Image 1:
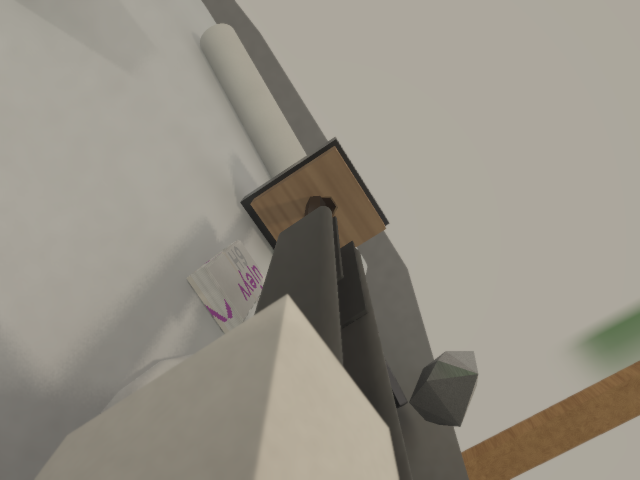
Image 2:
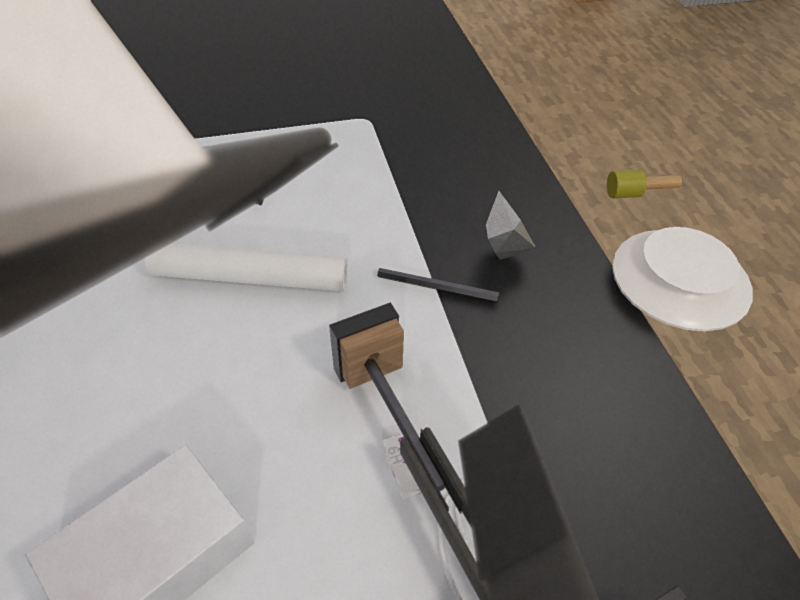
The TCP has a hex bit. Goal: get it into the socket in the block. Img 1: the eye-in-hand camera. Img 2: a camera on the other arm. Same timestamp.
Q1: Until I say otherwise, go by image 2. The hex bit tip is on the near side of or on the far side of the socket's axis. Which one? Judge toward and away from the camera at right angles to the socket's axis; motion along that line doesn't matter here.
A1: far side
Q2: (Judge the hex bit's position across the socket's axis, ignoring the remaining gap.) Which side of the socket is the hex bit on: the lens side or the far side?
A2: the far side
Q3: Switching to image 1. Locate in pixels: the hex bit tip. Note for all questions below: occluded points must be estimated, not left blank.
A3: (315, 204)
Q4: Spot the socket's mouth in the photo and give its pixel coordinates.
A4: (325, 207)
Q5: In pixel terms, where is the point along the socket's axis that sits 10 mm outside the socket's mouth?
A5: (325, 214)
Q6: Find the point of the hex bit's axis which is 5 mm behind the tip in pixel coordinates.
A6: (315, 207)
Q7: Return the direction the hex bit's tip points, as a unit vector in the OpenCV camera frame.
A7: [0.01, -0.28, 0.96]
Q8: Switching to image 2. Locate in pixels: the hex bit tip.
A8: (369, 362)
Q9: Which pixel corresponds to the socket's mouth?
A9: (373, 357)
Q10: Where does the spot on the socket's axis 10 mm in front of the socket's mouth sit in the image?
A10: (381, 371)
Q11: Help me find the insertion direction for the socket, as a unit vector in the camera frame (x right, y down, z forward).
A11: [-0.45, -0.68, 0.58]
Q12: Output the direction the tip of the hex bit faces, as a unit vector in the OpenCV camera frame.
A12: [-0.45, -0.68, 0.58]
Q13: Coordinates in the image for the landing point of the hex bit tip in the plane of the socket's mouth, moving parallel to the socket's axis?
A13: (369, 361)
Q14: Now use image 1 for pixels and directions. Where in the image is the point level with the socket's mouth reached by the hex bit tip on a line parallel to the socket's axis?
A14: (315, 204)
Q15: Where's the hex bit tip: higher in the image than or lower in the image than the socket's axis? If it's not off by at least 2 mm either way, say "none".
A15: none
